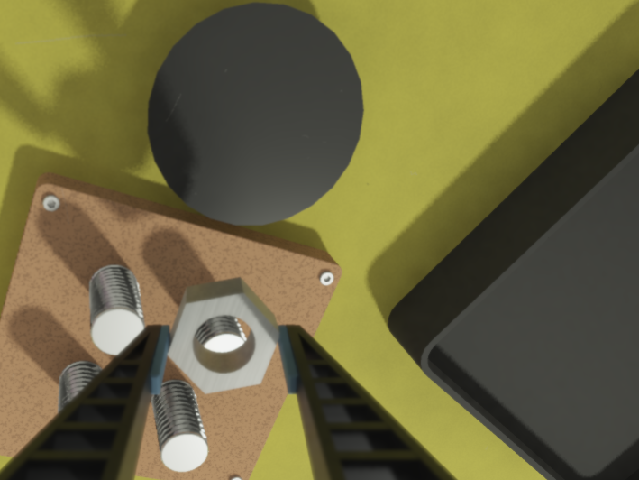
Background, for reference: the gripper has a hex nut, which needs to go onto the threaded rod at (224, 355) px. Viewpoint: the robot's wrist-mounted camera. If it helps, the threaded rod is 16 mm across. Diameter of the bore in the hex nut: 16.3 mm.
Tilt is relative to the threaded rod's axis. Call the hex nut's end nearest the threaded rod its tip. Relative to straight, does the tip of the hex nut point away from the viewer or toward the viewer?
away

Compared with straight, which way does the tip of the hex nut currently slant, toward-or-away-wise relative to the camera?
Away from the camera

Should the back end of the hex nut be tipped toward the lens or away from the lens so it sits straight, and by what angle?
Away from the lens, 9.5°

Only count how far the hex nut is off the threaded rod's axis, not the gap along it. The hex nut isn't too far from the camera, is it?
No, it isn't.

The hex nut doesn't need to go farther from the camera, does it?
Yes, it does.

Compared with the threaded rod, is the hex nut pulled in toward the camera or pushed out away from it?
Pulled in

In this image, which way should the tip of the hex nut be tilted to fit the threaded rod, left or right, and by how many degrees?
Left, 5.8 degrees

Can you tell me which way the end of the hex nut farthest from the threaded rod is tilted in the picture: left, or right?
Left

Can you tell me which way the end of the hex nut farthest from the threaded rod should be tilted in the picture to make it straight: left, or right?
Right
